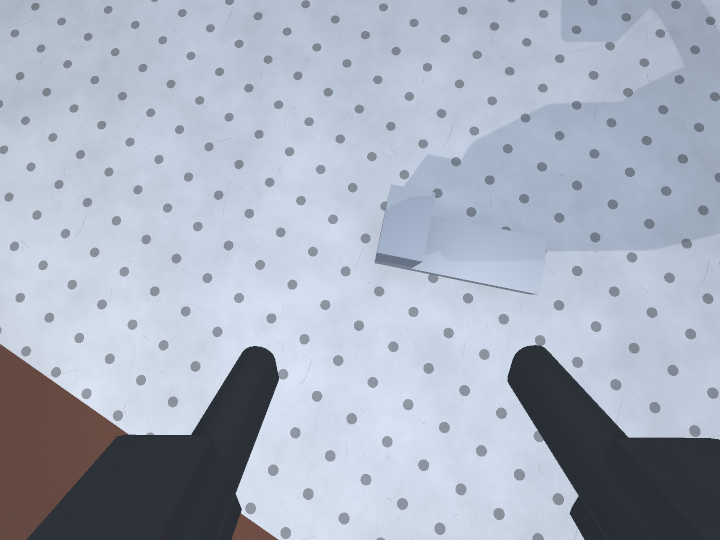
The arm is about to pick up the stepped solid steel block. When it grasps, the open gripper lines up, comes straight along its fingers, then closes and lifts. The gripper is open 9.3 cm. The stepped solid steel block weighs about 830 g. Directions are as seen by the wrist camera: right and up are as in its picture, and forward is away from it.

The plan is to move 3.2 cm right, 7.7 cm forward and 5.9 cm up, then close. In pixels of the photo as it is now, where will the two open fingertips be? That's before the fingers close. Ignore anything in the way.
[357, 242] and [489, 240]

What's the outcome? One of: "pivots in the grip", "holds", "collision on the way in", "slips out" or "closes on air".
holds
